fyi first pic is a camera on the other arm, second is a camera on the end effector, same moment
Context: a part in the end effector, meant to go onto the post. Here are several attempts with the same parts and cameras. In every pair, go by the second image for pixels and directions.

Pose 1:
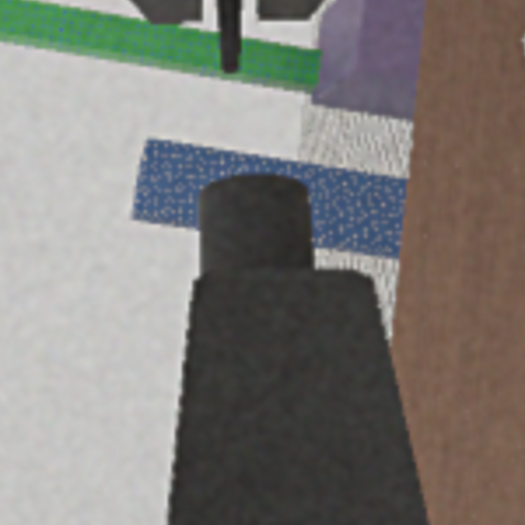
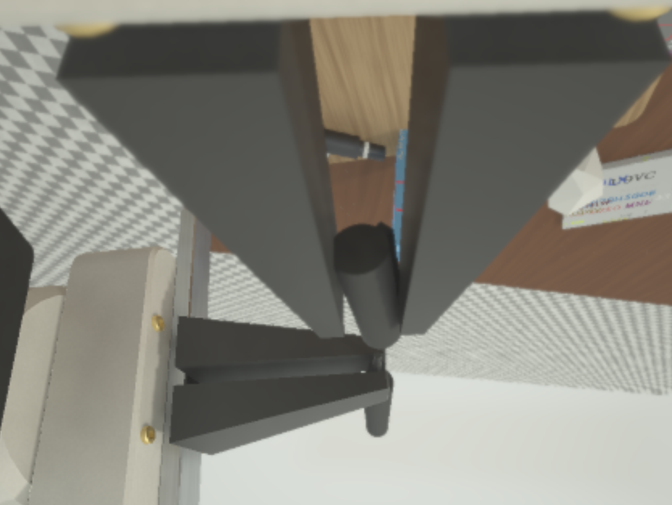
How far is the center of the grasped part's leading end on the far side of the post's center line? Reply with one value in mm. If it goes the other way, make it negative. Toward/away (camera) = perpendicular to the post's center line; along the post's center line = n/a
2.1

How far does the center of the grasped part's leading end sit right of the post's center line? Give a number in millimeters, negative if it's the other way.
1.1

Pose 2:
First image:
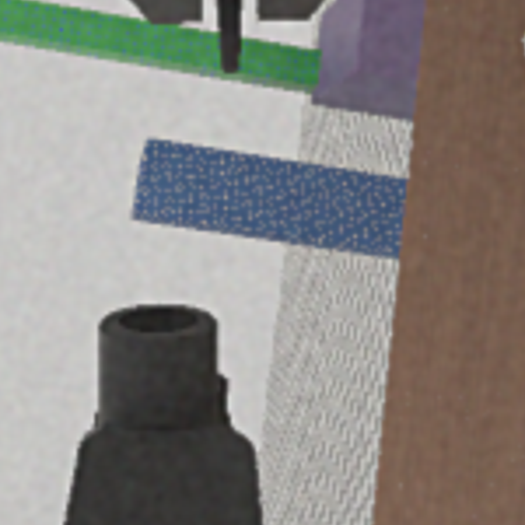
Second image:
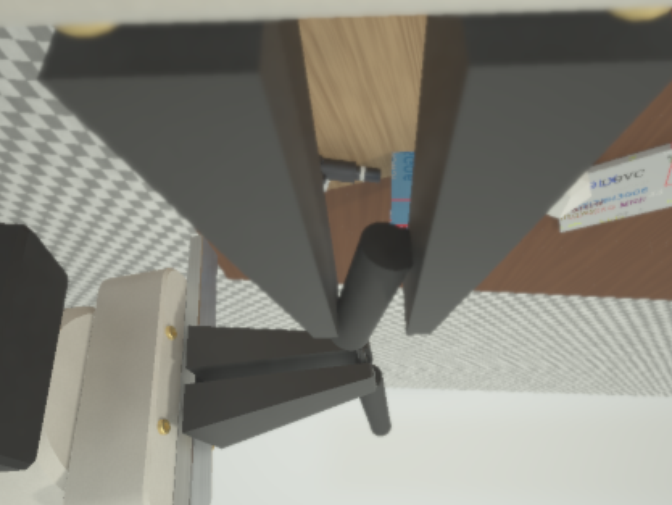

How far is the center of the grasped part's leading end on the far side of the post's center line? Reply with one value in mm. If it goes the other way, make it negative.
-7.0

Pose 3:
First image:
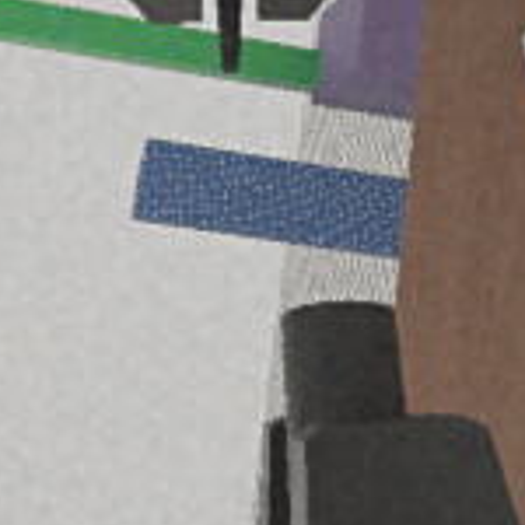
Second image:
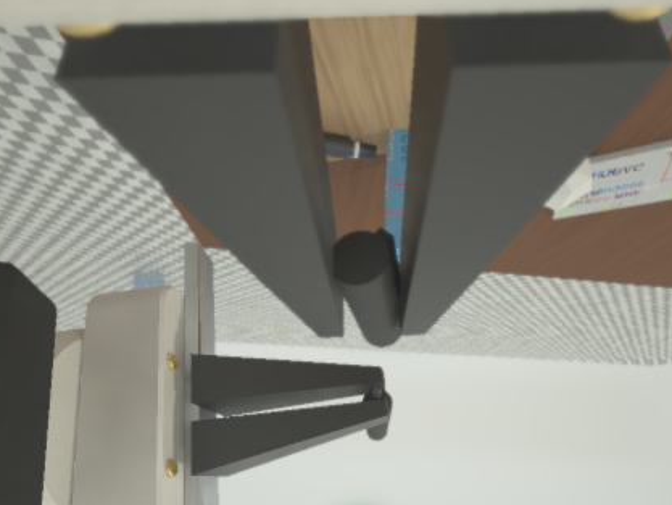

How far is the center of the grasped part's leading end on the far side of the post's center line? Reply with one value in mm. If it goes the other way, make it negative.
10.1

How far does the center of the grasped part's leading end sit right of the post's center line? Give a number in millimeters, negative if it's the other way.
1.1

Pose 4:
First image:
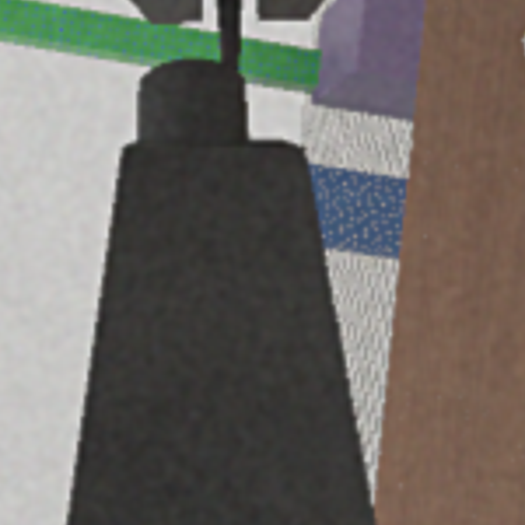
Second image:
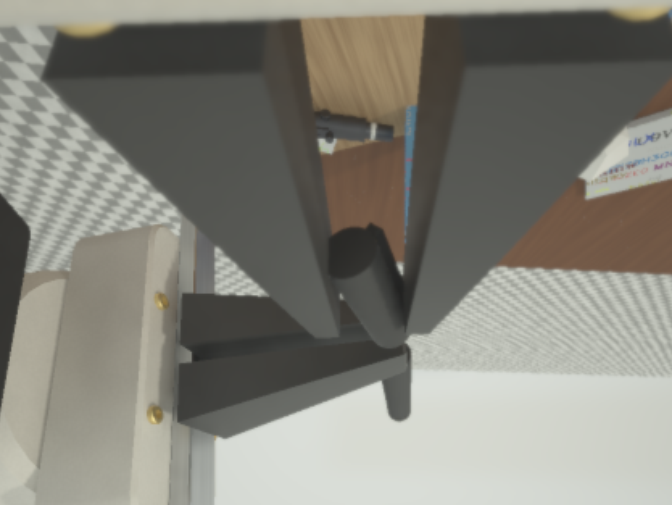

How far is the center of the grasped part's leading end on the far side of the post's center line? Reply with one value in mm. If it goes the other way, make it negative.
-3.9

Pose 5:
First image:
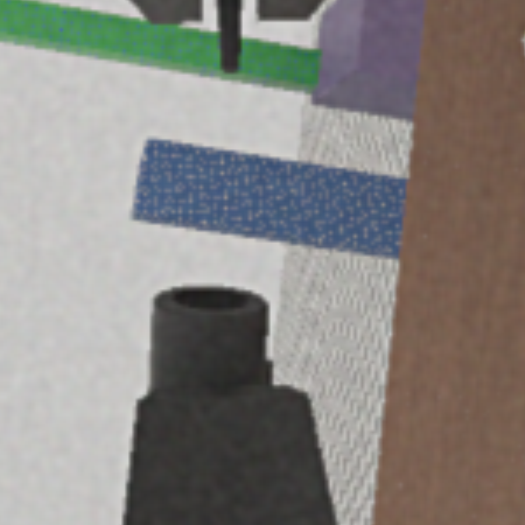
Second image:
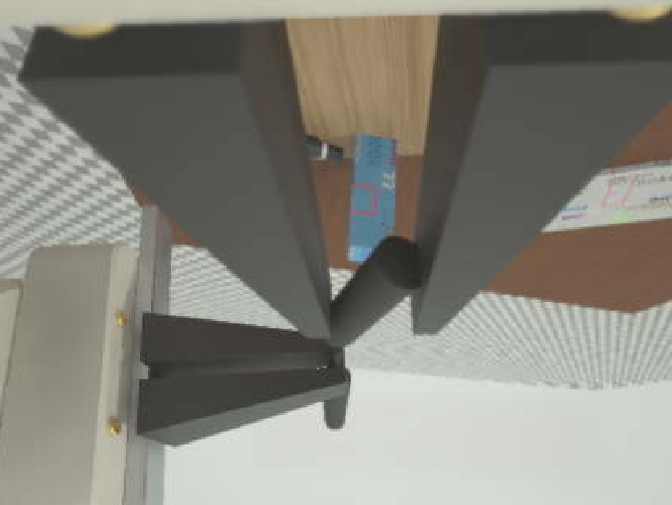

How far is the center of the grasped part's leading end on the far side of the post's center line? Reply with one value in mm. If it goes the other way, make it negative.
-2.3

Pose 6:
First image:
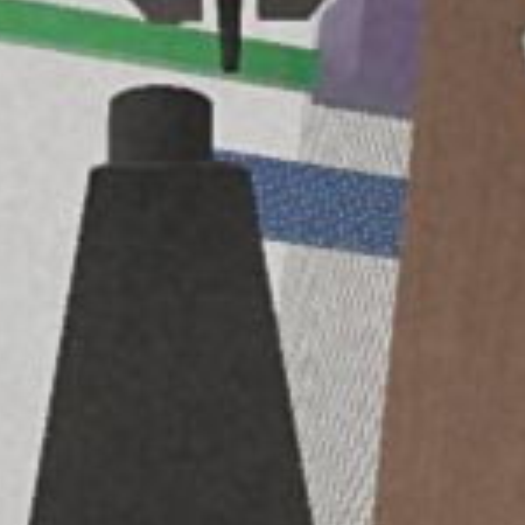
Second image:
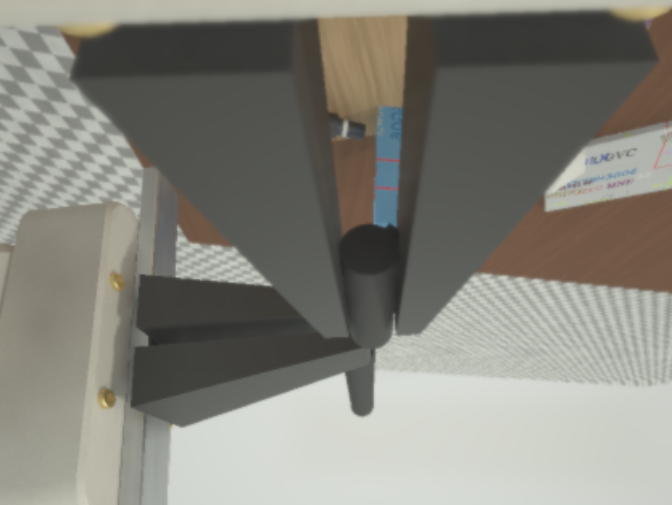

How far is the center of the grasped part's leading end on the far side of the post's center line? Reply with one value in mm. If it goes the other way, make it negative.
-7.1

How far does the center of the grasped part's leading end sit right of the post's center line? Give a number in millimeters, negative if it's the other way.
4.2
